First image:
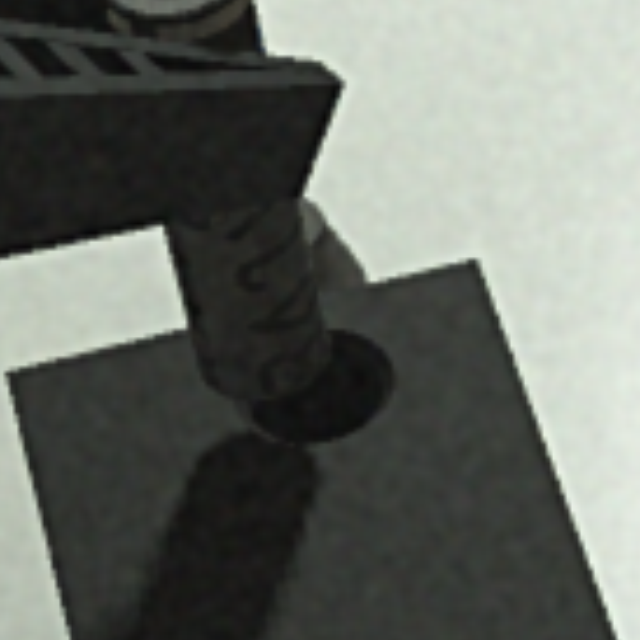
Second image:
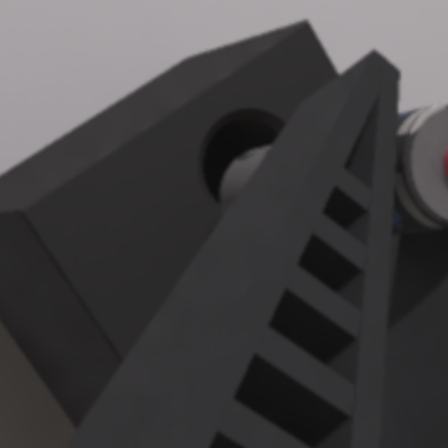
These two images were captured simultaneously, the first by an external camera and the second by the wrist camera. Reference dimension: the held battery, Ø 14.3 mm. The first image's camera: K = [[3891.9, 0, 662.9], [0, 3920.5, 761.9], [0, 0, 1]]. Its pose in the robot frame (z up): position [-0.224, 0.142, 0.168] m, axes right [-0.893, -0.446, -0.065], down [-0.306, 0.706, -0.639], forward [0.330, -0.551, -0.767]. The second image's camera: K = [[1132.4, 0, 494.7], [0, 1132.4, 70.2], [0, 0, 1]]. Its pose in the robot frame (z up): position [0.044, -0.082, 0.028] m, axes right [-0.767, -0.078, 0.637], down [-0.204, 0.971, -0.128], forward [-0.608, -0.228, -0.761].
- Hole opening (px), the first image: x=313, y=385
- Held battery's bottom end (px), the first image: x=265, y=358
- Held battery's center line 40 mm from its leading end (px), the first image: x=193, y=56
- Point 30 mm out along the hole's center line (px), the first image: x=275, y=177
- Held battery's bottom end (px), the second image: x=265, y=197
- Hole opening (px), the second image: x=252, y=165
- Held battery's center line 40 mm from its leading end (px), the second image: x=411, y=172
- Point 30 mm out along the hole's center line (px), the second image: x=358, y=151
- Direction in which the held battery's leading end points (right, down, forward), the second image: [-0.60, 0.16, 0.79]
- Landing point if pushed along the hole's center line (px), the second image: x=238, y=199
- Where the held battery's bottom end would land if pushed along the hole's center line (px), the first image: x=276, y=414
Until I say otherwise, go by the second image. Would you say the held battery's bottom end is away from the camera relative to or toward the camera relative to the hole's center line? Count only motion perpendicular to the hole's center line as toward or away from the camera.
Toward
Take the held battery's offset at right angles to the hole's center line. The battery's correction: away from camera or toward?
Away from the camera.
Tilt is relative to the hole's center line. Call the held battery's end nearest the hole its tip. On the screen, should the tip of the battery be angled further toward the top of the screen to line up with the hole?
Yes
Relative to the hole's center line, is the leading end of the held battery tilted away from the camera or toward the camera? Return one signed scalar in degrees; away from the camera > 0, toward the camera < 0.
+3
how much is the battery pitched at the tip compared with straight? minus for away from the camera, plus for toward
-3°
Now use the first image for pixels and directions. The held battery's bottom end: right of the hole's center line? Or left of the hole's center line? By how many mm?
Left, 4.6 mm
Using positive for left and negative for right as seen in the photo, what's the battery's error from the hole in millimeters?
+4.6 mm
